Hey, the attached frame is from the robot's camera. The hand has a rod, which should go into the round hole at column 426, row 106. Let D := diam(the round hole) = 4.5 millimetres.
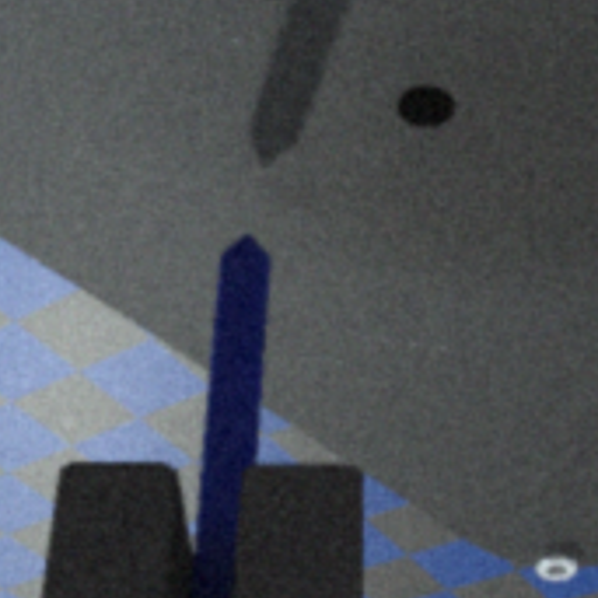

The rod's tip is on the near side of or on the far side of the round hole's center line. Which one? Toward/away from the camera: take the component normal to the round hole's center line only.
Far side

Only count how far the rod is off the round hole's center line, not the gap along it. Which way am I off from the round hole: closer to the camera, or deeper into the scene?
Deeper into the scene.

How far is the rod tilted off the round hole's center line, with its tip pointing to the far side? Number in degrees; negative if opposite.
0

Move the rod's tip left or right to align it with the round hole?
Right

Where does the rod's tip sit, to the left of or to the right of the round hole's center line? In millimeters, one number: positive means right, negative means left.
-13.4

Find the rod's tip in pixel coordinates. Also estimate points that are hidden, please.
(247, 238)

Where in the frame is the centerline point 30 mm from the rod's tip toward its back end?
(222, 558)

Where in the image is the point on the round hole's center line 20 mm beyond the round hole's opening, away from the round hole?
(426, 304)

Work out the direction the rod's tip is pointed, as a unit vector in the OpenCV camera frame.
[0.02, -0.90, 0.44]

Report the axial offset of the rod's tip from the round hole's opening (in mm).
3.9 mm

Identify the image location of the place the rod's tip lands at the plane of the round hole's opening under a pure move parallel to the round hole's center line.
(250, 204)

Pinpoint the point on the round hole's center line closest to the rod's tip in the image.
(426, 141)

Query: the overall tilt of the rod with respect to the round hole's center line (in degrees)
0°
